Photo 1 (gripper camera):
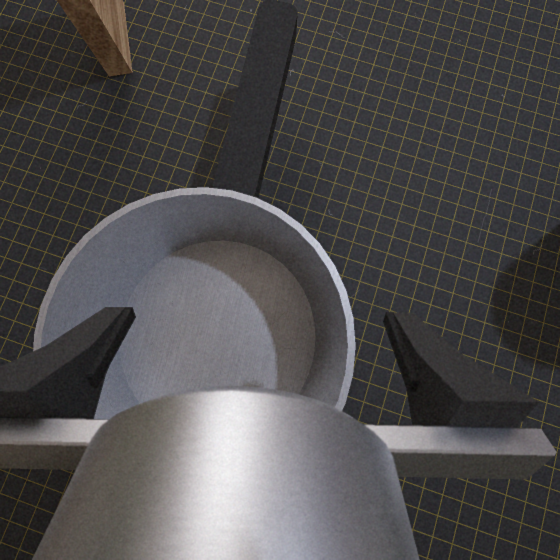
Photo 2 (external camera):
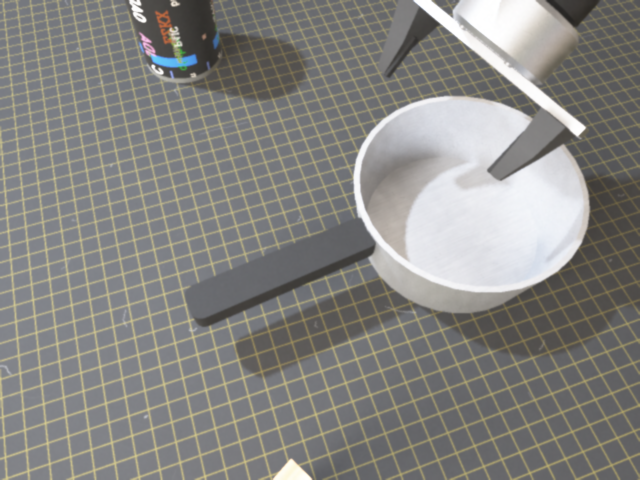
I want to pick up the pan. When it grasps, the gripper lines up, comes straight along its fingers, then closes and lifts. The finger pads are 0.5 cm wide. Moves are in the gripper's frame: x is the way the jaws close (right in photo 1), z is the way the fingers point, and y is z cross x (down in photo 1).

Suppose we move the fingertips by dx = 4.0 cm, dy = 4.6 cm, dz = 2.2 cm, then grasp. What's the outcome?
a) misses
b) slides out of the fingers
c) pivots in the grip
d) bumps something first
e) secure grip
c

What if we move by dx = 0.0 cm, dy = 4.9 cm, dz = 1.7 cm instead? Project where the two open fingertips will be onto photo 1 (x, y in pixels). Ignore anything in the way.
(174, 362) and (353, 366)

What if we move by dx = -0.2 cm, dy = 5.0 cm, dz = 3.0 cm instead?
(178, 343) and (345, 346)

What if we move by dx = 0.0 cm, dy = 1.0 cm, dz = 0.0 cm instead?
(140, 331) and (376, 336)

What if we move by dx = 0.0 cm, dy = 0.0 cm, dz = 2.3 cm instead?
(156, 273) and (370, 277)

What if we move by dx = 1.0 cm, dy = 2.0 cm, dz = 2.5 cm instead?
(190, 306) and (384, 310)

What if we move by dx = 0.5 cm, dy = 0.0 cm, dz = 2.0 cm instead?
(166, 277) and (384, 281)

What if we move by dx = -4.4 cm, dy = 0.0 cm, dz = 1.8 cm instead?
(40, 278) and (260, 282)
